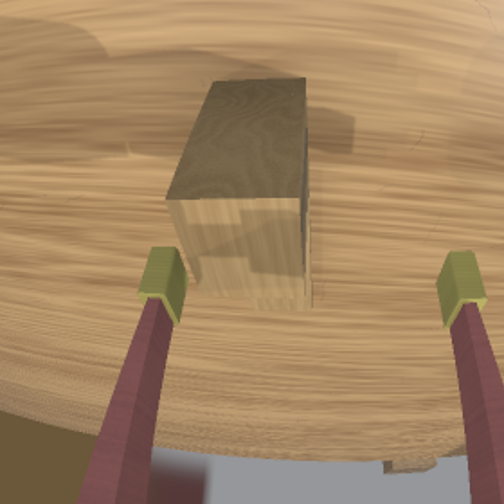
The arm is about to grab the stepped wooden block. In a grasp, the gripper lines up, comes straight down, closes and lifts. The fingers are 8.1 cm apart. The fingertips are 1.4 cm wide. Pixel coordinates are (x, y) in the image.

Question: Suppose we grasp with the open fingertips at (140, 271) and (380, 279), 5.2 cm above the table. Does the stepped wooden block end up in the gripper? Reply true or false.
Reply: true
